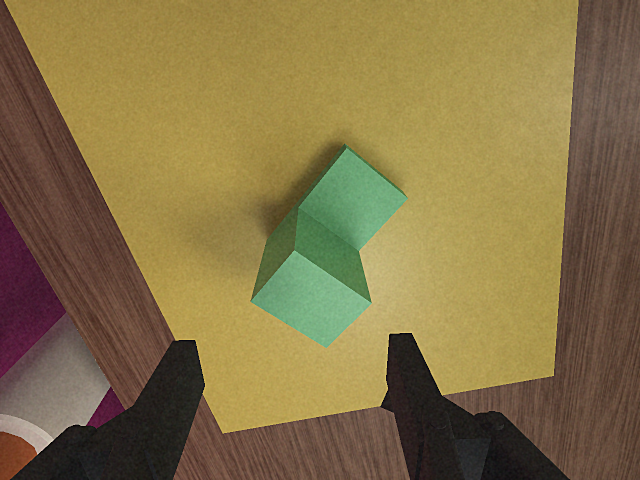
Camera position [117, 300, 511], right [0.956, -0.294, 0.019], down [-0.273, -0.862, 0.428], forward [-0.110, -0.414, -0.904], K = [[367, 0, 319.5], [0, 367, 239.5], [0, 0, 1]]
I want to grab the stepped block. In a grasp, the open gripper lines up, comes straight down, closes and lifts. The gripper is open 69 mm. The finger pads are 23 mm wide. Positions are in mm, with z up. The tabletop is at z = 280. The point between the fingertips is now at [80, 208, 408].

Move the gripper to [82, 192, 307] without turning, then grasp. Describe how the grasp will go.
It's held firmly, and lifts cleanly.

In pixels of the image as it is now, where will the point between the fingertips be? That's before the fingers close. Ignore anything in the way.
[311, 263]

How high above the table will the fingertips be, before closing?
27 mm

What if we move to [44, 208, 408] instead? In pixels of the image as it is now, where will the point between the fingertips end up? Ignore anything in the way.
[203, 383]

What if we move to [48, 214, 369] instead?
[228, 308]

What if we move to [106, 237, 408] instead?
[339, 279]

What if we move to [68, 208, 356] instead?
[275, 292]

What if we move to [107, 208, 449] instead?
[383, 452]

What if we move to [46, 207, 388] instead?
[220, 348]

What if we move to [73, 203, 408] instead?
[279, 375]

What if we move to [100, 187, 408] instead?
[359, 388]
